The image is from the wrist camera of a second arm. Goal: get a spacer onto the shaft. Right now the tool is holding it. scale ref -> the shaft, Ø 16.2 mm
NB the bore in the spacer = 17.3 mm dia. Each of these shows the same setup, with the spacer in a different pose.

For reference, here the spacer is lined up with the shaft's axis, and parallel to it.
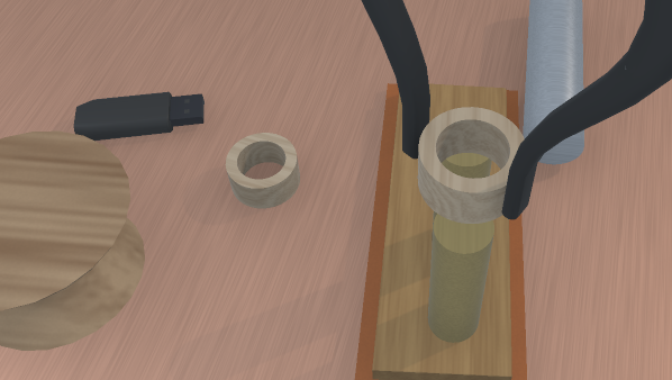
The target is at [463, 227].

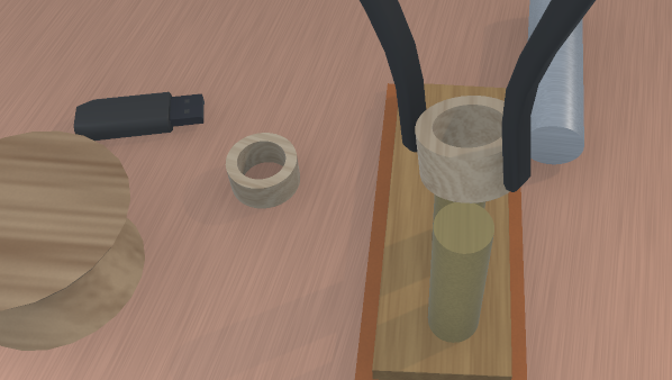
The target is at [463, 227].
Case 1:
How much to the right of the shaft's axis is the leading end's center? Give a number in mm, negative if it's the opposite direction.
0
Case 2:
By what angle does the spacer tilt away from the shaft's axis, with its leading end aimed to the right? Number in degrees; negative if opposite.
8
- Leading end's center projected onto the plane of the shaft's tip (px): [465, 227]
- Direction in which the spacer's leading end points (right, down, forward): [0.06, 0.82, 0.57]

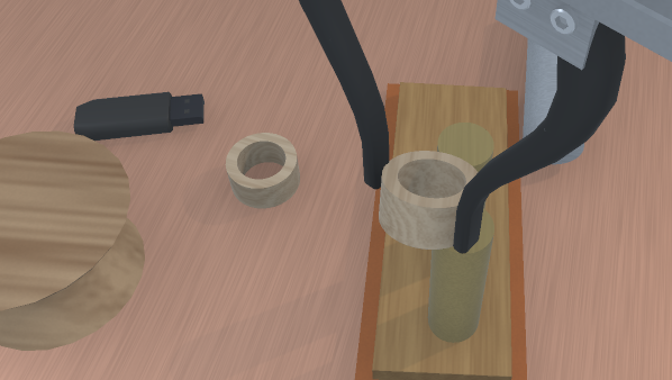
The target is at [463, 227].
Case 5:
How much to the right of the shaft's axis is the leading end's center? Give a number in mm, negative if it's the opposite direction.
-10
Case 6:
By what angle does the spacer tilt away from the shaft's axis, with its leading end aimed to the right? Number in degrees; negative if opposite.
-2
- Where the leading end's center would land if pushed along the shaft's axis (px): [426, 228]
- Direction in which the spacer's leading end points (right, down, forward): [-0.11, 0.86, 0.50]

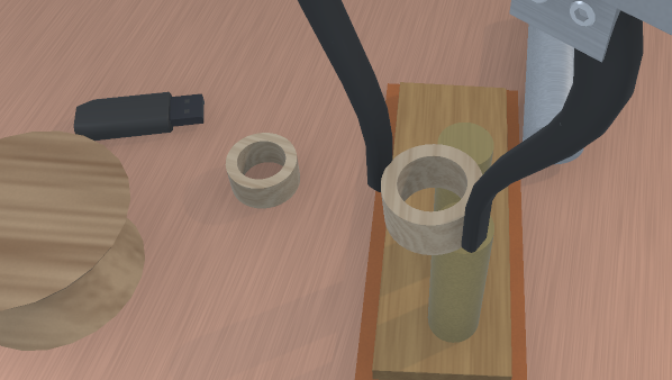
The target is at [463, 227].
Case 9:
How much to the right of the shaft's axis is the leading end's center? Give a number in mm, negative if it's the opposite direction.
-8
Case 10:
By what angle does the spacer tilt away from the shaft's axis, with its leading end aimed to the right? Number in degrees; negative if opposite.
4
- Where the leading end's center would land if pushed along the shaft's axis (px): [432, 228]
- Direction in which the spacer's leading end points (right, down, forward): [0.01, 0.67, 0.74]

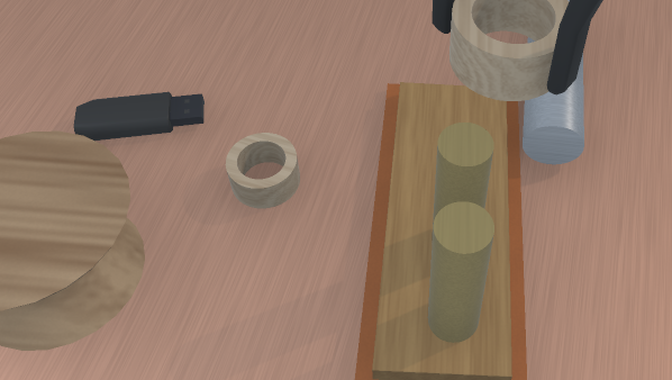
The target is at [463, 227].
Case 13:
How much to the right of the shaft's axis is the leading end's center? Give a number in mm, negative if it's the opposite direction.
5
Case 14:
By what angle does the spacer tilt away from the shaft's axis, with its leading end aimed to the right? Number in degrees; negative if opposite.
0
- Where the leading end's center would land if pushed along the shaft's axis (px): [485, 203]
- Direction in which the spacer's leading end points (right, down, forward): [-0.05, 0.64, 0.77]

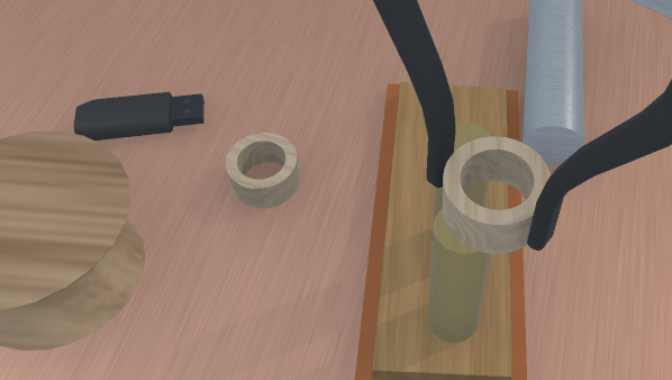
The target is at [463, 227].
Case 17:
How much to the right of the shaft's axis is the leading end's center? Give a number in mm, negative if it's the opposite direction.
7
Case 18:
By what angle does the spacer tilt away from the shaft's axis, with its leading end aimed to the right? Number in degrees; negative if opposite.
2
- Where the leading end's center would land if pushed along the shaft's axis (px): [488, 243]
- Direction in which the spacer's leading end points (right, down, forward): [-0.02, 0.63, 0.77]

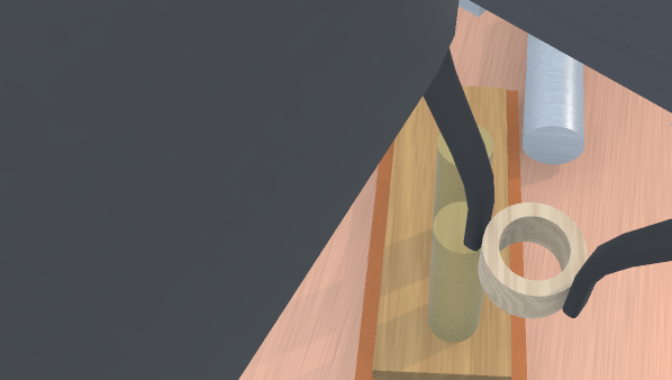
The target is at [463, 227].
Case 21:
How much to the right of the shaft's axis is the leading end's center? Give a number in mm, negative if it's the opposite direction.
18
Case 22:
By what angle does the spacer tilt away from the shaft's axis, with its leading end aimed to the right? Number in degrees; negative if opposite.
-1
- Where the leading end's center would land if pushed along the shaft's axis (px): [526, 275]
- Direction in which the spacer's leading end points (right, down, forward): [-0.06, 0.60, 0.80]

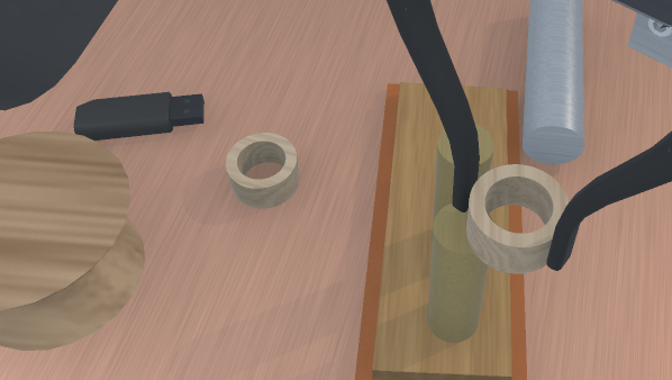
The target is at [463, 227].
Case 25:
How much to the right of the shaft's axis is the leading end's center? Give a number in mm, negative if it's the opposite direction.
13
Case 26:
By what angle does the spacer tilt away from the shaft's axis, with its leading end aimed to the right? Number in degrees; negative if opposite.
1
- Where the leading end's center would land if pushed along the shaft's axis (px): [513, 233]
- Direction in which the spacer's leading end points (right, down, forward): [-0.04, 0.64, 0.76]
